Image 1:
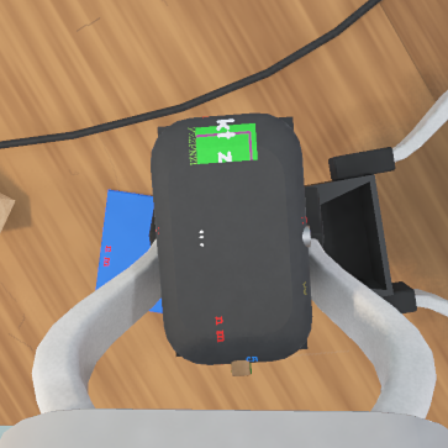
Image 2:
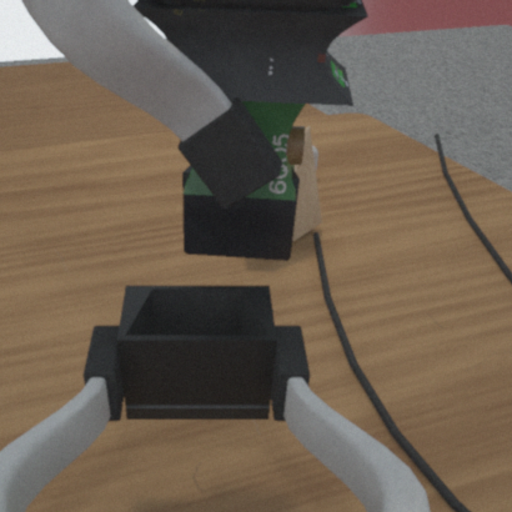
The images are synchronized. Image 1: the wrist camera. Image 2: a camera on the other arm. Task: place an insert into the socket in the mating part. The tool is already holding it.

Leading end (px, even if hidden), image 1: [243, 222]
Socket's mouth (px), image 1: [348, 241]
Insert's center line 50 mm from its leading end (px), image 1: [236, 234]
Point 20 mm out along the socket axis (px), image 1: [359, 247]
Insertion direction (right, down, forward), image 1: [0.02, -0.09, 1.00]
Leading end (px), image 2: [238, 244]
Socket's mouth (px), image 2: [197, 311]
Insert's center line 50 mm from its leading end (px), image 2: [247, 66]
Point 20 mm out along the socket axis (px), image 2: [196, 245]
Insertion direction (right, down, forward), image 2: [0.00, 0.74, 0.68]
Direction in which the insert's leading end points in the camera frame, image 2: [-0.01, 0.75, 0.66]
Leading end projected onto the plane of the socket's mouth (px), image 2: [238, 245]
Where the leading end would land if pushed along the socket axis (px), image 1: [243, 222]
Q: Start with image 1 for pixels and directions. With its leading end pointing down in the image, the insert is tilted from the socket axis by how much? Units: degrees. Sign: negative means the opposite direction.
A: 0
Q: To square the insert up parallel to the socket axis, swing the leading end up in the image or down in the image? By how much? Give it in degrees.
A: 0°
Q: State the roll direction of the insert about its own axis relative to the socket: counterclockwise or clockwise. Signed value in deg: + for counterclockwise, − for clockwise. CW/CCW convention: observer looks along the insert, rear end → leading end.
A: -6
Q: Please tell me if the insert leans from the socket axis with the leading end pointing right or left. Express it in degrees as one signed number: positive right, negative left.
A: 1
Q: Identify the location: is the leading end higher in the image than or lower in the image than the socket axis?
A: Higher
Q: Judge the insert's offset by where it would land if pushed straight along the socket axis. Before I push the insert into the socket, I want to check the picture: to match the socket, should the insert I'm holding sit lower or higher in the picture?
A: lower
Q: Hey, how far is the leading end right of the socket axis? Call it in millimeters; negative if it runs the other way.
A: -34
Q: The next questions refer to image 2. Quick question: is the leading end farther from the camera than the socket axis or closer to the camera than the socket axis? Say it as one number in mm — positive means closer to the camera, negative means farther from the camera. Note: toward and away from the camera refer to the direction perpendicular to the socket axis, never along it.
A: -33
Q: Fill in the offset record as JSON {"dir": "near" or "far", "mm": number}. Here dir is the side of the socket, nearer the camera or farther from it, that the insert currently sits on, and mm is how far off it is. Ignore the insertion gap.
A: {"dir": "far", "mm": 33}
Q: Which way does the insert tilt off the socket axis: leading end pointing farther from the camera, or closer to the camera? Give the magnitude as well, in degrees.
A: Closer, 1°
